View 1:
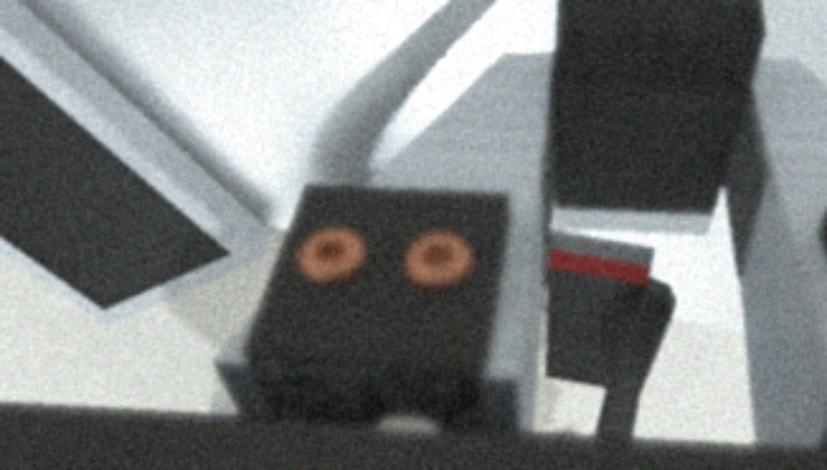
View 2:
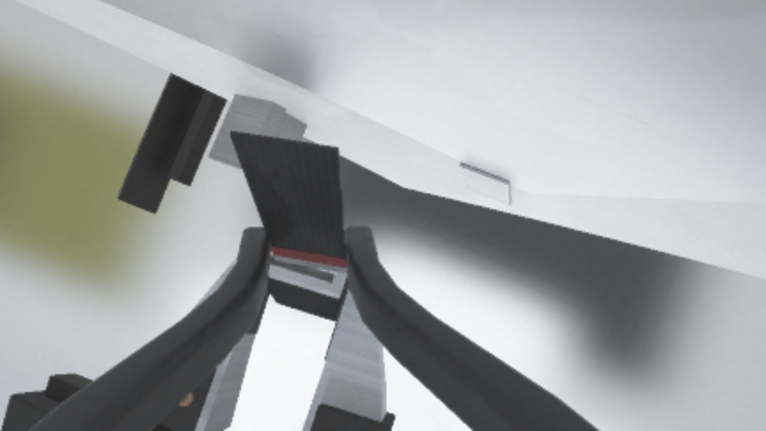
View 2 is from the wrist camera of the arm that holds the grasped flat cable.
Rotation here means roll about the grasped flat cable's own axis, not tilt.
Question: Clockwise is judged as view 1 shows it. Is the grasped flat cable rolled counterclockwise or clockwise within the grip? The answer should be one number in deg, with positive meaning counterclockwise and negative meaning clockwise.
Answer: 12.3
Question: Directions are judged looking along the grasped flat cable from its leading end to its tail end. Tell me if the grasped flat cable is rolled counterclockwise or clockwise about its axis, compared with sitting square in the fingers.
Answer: counterclockwise
